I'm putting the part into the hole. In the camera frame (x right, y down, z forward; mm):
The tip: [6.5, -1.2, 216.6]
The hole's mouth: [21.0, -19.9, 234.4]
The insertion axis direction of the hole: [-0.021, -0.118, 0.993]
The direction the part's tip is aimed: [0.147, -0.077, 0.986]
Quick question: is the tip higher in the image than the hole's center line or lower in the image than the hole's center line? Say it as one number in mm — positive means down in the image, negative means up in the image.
16

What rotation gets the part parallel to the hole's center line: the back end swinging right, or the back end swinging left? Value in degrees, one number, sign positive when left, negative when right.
-9.6

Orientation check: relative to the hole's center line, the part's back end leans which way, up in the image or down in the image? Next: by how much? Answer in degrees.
Up, 2.2°

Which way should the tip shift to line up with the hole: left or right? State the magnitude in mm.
Right, 15 mm
